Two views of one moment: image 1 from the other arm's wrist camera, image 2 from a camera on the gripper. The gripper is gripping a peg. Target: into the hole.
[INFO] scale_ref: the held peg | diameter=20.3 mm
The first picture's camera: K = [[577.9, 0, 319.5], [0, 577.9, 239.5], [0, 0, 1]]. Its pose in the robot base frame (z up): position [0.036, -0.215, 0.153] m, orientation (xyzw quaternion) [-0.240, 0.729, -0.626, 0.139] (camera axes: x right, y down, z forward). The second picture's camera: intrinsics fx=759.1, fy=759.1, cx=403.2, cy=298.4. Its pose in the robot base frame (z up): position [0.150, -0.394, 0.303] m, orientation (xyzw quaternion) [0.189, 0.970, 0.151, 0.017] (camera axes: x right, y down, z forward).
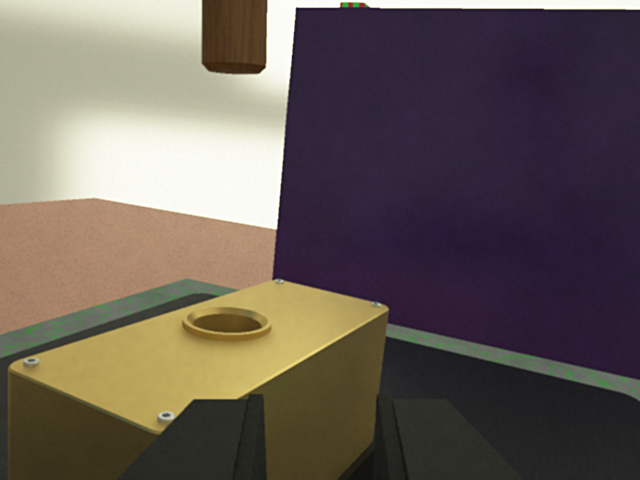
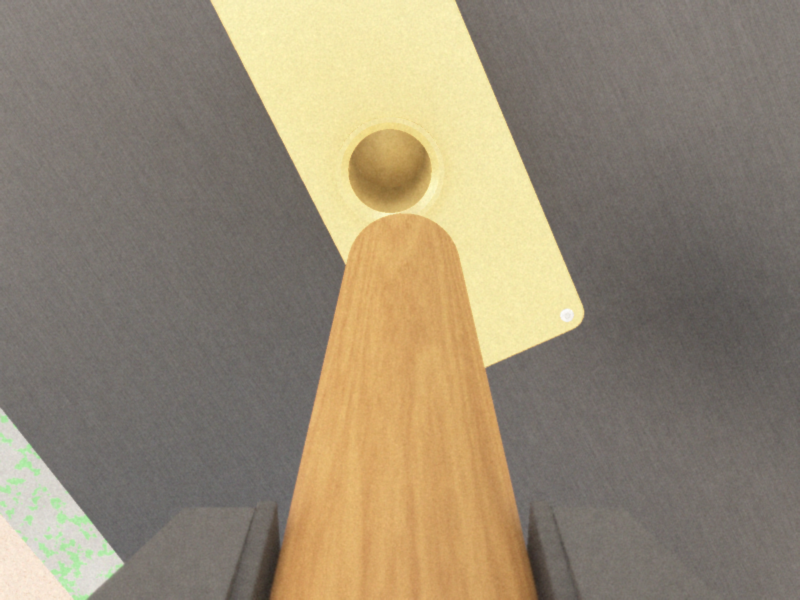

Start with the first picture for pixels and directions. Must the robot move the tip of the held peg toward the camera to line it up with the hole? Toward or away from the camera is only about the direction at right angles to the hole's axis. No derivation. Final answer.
no
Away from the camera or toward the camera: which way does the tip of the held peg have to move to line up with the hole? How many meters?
0.0039 m away
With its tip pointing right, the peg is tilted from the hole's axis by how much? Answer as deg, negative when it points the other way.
3
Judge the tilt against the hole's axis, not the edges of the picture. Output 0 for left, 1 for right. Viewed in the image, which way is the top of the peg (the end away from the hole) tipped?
0
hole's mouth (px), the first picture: (227, 319)
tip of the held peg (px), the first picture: (234, 72)
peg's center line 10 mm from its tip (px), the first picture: (234, 39)
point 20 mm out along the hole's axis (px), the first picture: (231, 263)
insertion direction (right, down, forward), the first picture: [-0.10, 0.98, 0.18]
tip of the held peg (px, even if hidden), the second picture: (403, 264)
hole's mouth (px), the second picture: (390, 172)
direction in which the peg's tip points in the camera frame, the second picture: [0.00, -0.35, 0.94]
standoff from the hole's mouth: 0.0827 m
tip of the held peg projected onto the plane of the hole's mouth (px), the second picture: (396, 190)
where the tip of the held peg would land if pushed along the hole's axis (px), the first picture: (217, 322)
